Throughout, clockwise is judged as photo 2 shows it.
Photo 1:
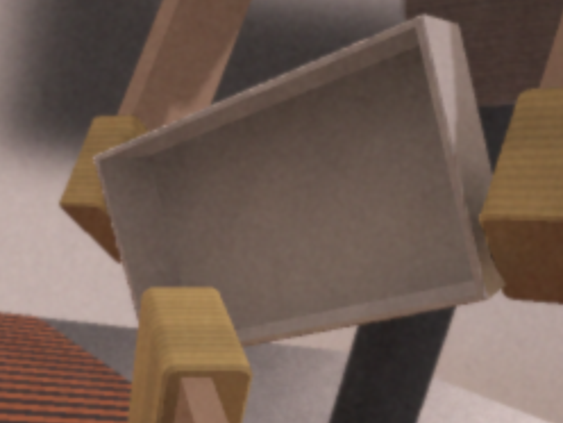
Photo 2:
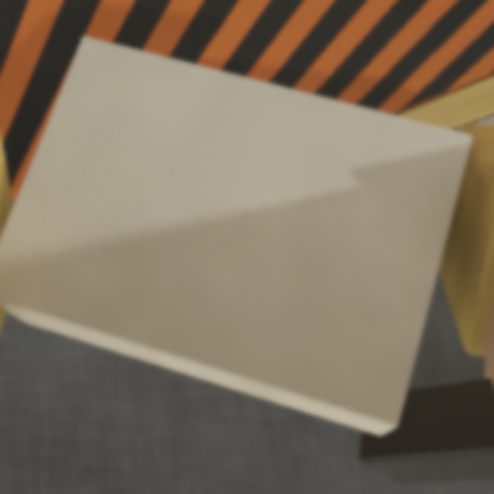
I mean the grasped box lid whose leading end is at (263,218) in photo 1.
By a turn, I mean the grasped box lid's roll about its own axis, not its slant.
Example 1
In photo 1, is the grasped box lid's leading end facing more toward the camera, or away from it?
Toward

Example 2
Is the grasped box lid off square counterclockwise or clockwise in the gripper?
Clockwise

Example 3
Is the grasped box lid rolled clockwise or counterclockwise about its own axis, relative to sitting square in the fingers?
Clockwise
